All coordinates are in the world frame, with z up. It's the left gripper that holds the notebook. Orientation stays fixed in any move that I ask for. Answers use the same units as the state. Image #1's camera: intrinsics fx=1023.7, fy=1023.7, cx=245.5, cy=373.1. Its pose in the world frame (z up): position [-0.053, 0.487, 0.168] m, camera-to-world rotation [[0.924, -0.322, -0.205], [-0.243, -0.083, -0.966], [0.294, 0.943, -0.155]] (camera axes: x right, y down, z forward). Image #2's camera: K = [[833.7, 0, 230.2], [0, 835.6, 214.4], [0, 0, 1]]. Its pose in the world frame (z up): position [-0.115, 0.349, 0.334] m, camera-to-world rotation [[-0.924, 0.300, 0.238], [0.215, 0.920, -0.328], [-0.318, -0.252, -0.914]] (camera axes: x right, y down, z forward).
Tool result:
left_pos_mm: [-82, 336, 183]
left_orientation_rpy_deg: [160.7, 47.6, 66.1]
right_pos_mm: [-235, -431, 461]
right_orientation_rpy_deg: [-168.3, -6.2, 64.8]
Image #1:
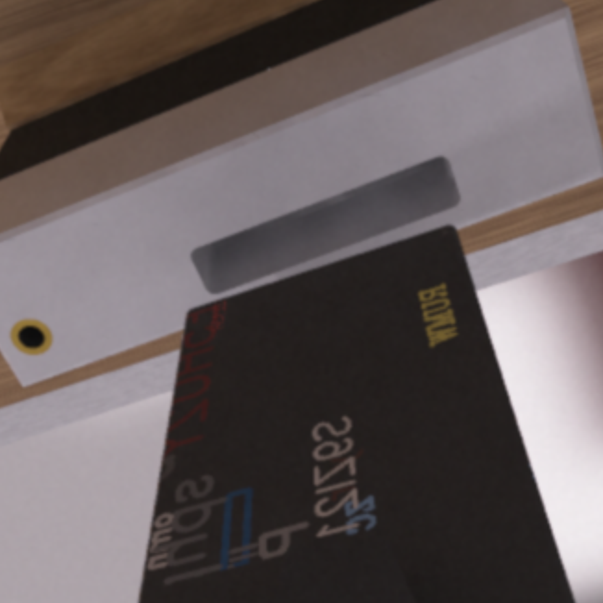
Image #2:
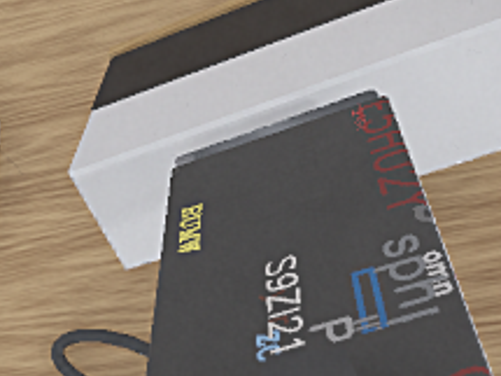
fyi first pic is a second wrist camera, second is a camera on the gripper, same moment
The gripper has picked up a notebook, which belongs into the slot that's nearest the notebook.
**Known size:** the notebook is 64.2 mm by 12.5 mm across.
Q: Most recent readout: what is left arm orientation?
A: [160.7, 47.6, 66.1]
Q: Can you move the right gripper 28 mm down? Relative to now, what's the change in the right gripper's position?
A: [0, 0, -28]
